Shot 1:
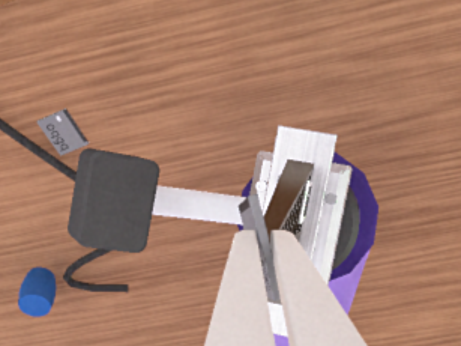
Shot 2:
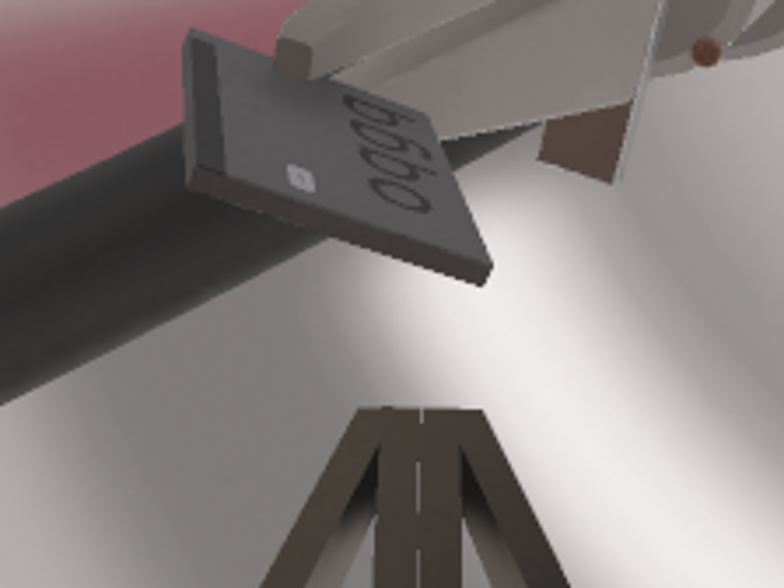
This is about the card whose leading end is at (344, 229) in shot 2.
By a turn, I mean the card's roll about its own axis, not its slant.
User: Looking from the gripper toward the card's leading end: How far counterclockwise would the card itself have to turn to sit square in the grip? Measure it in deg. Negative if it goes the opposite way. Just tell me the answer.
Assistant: -14
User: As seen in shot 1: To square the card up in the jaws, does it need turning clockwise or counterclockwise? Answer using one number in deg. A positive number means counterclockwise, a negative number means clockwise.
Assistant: -14
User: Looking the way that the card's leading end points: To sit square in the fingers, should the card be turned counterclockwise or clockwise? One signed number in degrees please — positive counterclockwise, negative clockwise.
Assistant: -14
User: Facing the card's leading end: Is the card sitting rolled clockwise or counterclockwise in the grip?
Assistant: clockwise
